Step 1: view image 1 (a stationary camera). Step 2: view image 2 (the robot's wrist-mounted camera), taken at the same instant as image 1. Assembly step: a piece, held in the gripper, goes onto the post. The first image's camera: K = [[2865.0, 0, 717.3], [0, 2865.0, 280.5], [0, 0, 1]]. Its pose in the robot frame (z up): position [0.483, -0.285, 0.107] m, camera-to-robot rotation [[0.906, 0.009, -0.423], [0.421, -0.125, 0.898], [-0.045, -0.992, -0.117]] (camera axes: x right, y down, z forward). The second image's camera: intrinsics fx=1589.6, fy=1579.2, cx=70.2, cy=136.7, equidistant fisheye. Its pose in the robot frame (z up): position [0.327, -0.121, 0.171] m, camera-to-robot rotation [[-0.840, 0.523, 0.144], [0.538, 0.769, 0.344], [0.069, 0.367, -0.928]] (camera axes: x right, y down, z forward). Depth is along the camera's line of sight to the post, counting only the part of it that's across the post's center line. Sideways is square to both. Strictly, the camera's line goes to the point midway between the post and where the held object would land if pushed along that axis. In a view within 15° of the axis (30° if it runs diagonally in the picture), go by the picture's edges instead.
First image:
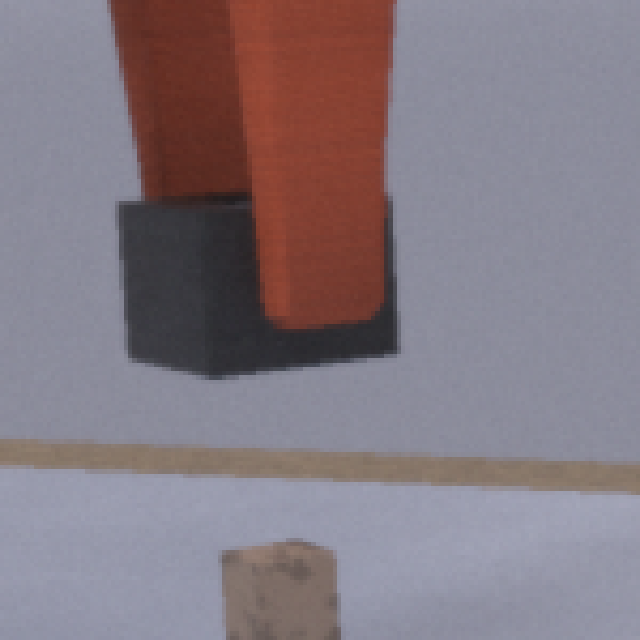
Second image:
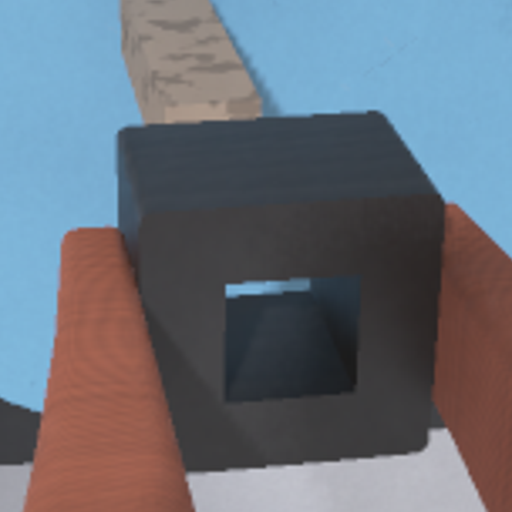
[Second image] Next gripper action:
It's lined up and straight, so push it straight on.
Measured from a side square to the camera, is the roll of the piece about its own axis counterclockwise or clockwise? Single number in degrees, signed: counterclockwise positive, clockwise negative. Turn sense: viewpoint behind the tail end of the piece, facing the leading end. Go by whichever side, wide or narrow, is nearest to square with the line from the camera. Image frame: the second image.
-20.0
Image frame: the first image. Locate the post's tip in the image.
[277, 551]
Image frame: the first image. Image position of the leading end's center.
[262, 357]
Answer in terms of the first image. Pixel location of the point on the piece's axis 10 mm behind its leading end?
[255, 247]
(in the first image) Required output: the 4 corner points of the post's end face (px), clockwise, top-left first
[219, 552], [297, 539], [335, 551], [257, 565]
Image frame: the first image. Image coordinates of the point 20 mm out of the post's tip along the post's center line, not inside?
[263, 335]
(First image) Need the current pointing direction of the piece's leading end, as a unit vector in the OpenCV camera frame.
[0.04, 0.99, 0.12]
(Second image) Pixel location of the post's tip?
[213, 148]
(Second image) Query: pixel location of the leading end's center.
[252, 241]
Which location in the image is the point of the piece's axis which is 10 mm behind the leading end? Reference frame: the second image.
[278, 306]
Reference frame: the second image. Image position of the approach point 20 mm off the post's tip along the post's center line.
[257, 256]
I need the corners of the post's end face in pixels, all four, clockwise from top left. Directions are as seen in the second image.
[164, 106], [261, 100], [261, 189], [166, 196]
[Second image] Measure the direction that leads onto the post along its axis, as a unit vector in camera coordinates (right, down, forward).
[-0.07, -0.37, 0.93]
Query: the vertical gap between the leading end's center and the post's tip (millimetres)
18
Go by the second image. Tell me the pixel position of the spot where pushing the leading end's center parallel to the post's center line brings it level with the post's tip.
[213, 146]
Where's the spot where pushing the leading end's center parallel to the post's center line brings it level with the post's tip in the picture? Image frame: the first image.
[275, 552]
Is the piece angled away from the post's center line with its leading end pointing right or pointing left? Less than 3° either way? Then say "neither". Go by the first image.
neither
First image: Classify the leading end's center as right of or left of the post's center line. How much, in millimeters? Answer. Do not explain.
0 mm
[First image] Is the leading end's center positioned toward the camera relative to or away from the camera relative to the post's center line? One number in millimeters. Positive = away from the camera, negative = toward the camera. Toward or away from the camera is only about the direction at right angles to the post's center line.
0
